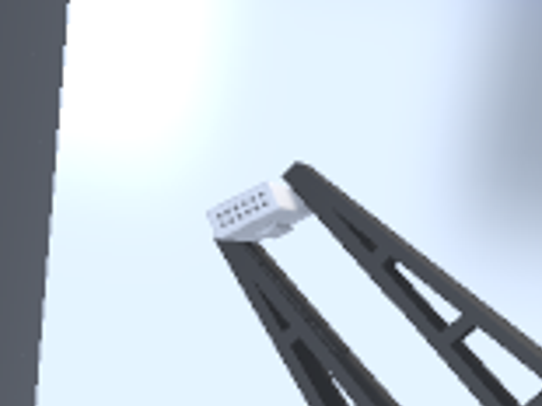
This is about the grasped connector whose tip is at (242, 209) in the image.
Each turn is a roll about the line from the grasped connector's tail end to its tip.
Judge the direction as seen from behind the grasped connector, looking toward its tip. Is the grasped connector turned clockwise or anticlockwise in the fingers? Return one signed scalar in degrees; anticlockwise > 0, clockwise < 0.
16

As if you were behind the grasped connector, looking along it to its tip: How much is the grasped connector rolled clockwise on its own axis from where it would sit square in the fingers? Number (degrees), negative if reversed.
-16

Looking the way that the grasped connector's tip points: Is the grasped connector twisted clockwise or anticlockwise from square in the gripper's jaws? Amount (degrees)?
16° anticlockwise
